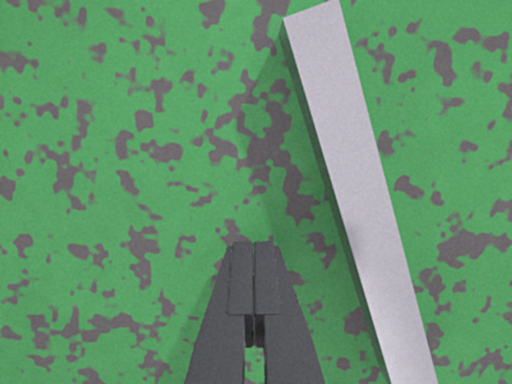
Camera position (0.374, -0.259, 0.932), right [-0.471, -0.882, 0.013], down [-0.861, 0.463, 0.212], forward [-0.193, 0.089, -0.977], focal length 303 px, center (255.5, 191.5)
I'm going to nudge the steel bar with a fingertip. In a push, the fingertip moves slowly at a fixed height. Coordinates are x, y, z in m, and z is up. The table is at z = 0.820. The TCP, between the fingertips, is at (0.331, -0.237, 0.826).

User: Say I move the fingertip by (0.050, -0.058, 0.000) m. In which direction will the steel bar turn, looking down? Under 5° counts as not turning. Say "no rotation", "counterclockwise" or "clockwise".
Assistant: clockwise

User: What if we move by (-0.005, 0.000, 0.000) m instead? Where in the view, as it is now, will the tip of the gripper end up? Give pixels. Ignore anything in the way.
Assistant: (259, 267)
